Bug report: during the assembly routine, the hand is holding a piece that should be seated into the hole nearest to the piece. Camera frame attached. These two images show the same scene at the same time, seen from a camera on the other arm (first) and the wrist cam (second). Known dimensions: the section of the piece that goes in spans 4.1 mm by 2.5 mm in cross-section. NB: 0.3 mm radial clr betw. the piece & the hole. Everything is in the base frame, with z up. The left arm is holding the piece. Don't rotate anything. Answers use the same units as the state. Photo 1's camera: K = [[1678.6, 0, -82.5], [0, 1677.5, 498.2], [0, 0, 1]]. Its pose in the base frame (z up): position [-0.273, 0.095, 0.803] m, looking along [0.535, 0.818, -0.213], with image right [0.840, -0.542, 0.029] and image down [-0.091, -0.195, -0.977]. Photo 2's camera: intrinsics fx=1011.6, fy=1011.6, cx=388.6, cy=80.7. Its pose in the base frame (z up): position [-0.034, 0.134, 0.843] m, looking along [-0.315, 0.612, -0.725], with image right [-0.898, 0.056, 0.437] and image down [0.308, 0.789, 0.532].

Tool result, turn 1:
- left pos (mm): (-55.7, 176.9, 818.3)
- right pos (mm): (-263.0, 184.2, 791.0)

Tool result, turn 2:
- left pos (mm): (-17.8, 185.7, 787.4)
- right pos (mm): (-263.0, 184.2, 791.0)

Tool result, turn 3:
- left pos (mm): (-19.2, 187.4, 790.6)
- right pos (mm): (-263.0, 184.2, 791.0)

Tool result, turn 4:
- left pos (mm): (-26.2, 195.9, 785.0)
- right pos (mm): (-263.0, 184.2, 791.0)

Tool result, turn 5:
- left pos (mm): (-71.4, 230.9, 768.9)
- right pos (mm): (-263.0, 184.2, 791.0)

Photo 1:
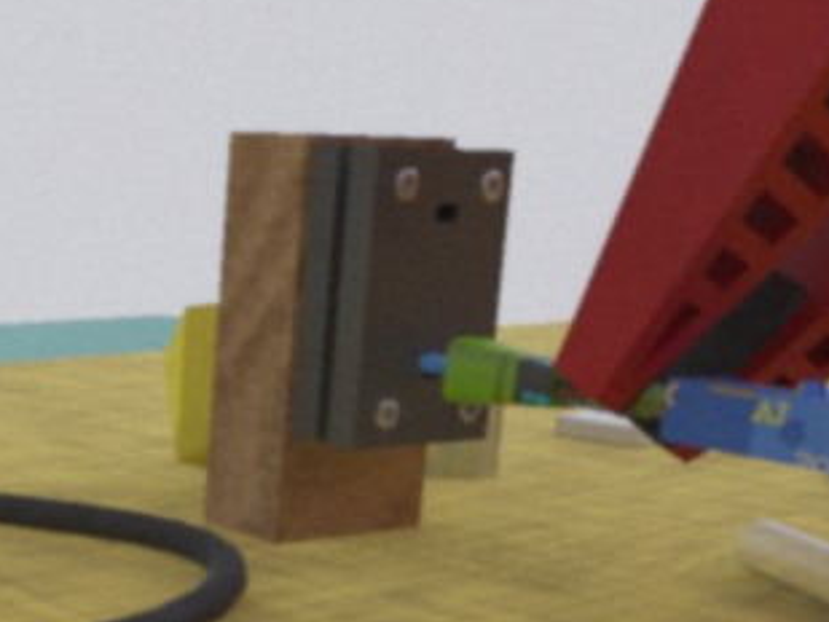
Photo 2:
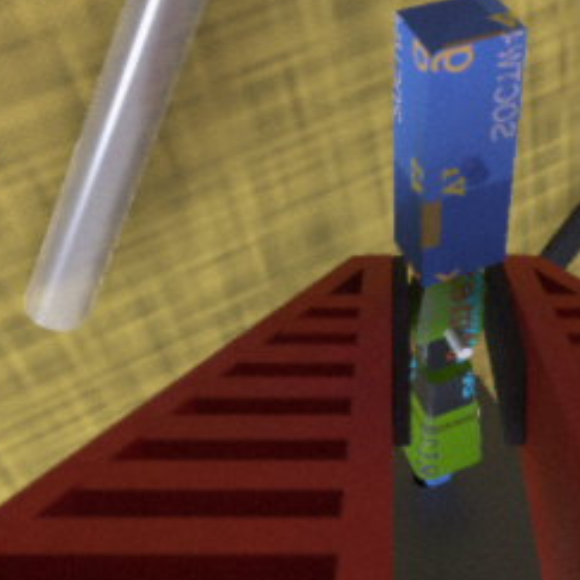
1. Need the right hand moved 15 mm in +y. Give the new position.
(-263.0, 199.2, 791.0)

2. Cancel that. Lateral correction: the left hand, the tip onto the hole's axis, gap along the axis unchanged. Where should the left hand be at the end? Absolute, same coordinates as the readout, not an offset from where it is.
(-70.3, 230.8, 768.1)
